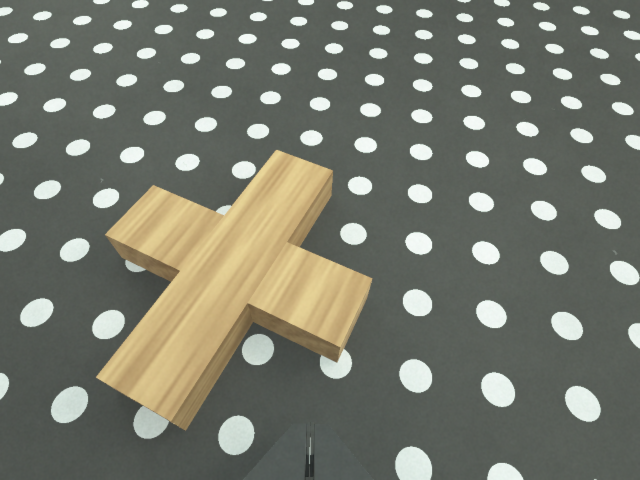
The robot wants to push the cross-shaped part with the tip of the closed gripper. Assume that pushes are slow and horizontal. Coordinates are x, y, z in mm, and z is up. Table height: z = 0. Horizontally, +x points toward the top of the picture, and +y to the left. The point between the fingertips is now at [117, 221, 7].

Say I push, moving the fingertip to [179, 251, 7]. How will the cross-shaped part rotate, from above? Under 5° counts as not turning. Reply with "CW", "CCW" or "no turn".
no turn

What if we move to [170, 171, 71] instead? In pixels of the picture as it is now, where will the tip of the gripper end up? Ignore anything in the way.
[521, 148]
